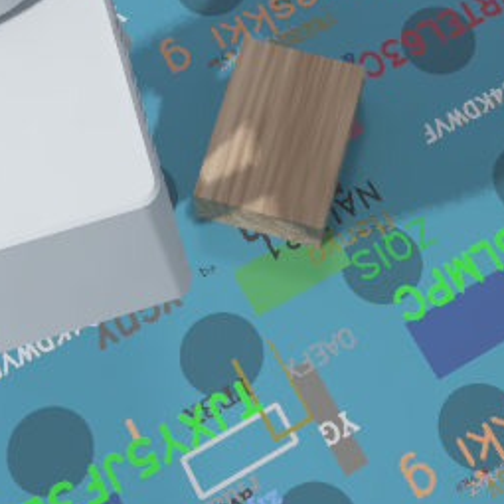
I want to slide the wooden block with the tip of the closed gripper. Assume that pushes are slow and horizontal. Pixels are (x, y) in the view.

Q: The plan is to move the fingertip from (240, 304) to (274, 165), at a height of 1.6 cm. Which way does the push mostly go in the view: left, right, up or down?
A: up

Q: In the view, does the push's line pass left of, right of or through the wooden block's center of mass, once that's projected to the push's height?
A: Through it

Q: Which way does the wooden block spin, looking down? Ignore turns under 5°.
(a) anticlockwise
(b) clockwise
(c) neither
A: c
